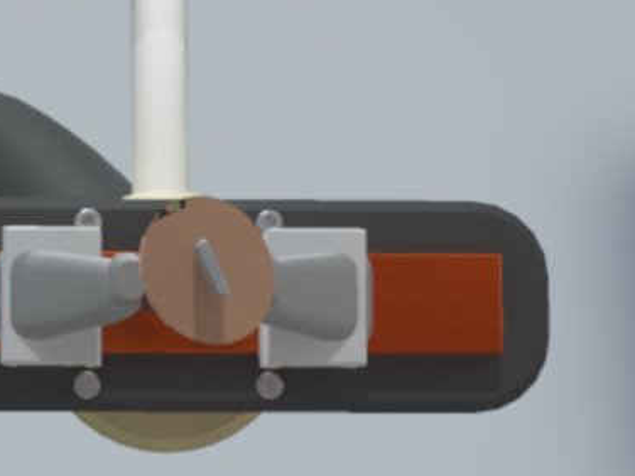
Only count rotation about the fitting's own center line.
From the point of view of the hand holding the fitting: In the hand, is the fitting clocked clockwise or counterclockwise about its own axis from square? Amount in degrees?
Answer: 25° clockwise
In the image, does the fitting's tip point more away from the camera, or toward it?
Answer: Toward
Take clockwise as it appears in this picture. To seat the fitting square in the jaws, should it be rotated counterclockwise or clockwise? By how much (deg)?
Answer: 25° clockwise
